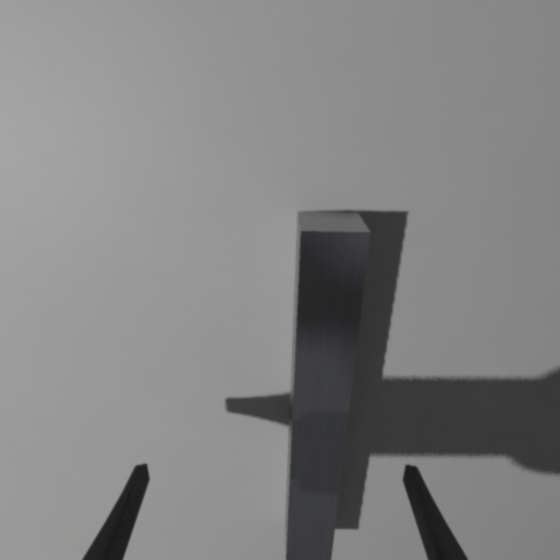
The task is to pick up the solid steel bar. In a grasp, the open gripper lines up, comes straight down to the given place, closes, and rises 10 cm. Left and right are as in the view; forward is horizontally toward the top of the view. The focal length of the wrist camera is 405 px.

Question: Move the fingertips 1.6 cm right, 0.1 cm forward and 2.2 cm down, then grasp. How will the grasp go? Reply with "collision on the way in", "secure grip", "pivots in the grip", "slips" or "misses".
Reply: secure grip

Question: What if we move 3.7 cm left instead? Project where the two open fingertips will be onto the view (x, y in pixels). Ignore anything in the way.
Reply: (40, 471) and (295, 471)

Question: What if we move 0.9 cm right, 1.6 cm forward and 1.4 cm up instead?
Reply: (158, 472) and (452, 473)

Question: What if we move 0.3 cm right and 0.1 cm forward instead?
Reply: (157, 468) and (412, 469)
